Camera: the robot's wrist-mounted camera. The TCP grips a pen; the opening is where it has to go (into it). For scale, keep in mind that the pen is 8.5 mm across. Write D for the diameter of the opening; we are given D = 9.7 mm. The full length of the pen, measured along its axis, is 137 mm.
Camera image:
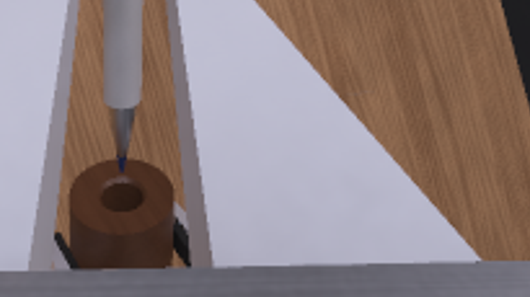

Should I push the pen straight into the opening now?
Yes. It's lined up and straight, so slide it straight in.
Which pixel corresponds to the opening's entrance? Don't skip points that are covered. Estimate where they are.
[121, 194]
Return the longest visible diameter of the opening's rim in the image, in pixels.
41
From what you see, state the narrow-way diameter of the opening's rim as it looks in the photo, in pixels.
30
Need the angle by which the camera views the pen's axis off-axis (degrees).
50
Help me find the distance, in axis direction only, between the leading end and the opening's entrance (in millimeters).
6
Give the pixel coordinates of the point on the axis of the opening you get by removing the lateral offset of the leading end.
[122, 172]
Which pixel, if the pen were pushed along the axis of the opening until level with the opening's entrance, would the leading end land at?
[121, 193]
